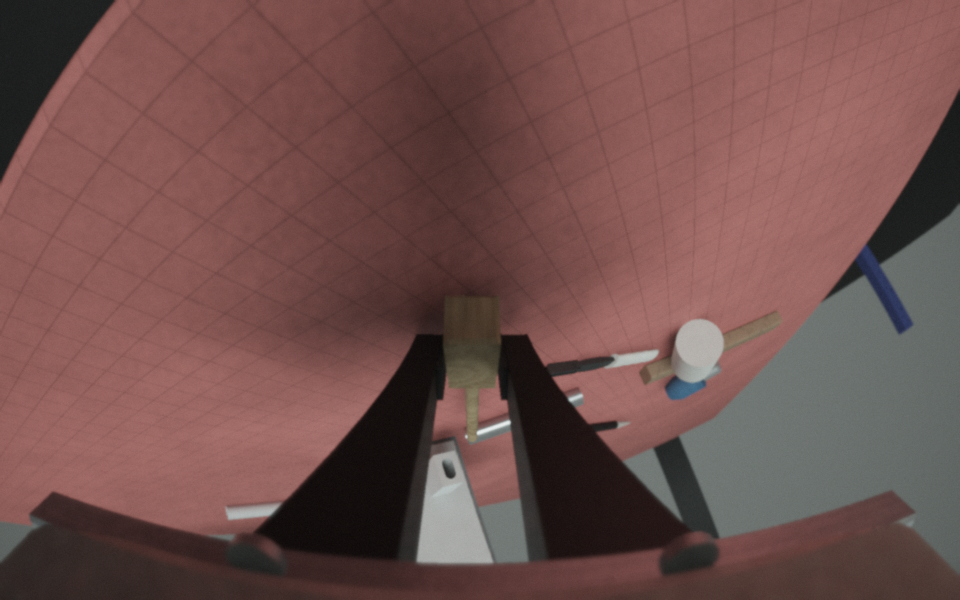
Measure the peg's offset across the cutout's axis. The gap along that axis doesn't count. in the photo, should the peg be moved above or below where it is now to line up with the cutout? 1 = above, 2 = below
2

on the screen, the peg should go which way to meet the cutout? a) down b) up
a

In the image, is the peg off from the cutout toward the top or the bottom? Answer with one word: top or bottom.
top

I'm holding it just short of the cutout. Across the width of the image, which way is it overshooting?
To the right.

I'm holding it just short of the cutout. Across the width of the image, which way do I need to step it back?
To the left.

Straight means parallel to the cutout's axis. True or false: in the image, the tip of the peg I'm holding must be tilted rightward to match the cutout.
False

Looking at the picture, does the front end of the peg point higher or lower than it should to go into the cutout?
higher

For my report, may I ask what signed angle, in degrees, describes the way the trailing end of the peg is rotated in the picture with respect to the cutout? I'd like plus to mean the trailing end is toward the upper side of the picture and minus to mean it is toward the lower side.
-2°

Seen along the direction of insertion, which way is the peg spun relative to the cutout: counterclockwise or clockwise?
It's spun clockwise.

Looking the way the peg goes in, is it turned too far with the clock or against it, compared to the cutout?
With it
